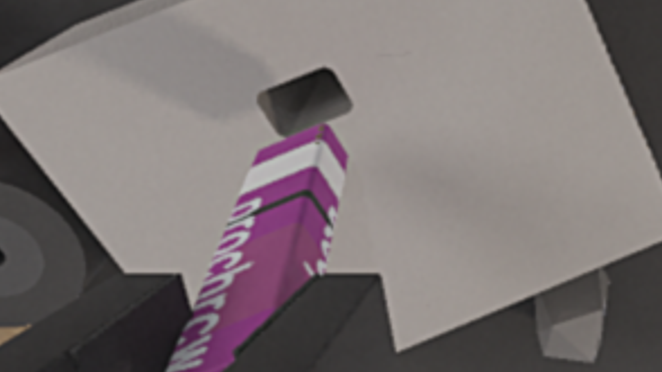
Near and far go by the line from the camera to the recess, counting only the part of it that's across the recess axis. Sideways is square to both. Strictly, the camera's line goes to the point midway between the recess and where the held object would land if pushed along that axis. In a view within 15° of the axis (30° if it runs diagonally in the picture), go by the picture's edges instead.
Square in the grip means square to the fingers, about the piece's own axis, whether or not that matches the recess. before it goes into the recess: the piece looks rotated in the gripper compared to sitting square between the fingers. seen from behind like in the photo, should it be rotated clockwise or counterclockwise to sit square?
clockwise
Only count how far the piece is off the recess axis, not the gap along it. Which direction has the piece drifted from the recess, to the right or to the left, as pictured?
It has drifted to the right.
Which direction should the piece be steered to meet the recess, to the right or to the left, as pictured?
It should be steered to the left.
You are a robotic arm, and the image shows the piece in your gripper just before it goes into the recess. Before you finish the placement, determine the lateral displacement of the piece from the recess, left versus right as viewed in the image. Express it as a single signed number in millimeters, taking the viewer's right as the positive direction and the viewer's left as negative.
+4 mm
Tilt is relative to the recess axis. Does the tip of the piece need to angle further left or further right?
Further right
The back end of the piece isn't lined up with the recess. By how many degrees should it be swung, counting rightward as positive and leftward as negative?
-3°
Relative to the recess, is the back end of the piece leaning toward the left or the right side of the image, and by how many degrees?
Toward the right side, 3 degrees
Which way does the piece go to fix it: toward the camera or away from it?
Toward the camera, 5 mm.
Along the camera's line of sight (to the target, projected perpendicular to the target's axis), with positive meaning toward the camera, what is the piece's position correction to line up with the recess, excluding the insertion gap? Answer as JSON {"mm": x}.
{"mm": 5}
